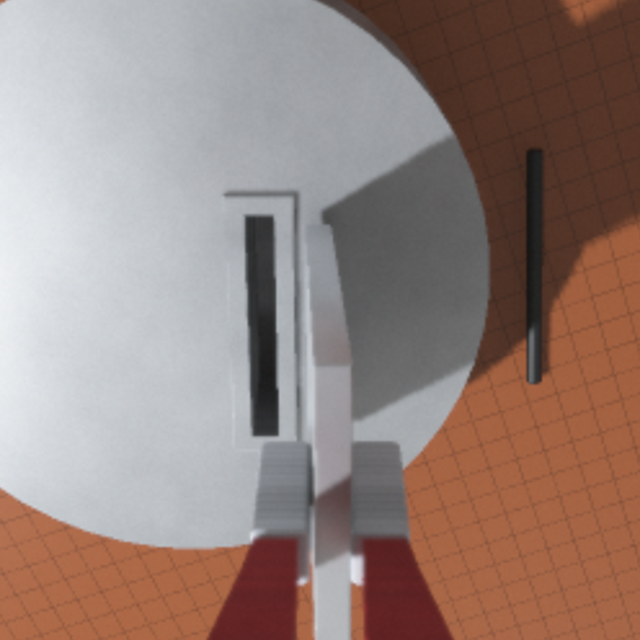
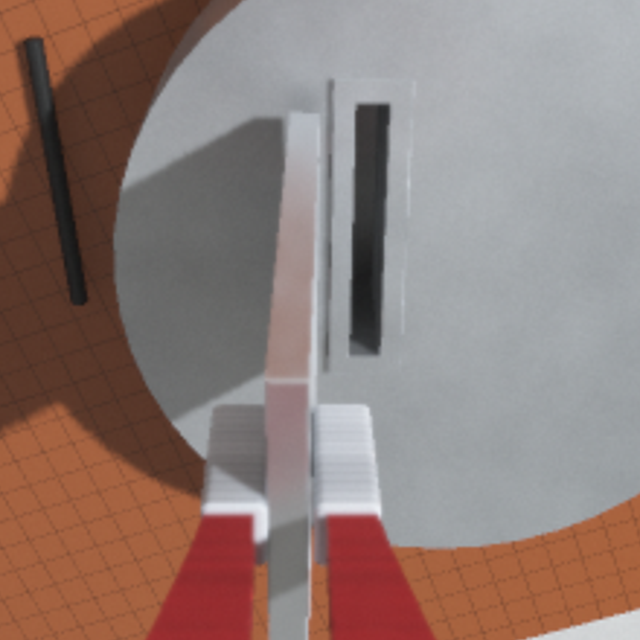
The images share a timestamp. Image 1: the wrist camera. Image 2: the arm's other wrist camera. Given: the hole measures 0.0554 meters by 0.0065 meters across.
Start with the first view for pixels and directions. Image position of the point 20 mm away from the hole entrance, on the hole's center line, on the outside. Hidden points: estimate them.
[257, 368]
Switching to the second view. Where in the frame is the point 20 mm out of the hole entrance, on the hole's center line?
[374, 280]
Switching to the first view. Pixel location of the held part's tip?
[318, 341]
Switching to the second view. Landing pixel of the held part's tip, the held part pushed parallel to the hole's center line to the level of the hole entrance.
[304, 232]
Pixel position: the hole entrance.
[368, 236]
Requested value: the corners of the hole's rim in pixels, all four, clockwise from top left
[355, 103], [390, 103], [380, 356], [349, 356]
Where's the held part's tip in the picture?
[304, 241]
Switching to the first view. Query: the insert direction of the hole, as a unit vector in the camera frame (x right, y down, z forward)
[-0.01, -0.41, 0.91]
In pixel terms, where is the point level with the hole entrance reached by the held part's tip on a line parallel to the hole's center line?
[318, 334]
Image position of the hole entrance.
[262, 330]
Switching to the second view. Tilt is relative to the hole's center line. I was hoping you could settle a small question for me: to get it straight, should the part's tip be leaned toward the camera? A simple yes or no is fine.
No
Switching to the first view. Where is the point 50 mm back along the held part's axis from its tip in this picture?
[325, 433]
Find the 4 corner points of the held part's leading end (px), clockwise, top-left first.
[305, 224], [330, 224], [330, 449], [307, 449]
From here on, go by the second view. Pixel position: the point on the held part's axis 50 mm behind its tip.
[296, 389]
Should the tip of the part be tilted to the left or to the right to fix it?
The tip should be tilted to the left.
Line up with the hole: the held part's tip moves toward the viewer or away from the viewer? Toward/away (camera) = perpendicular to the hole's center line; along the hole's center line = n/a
Away
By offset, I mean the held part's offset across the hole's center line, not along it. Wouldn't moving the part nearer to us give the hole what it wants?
No
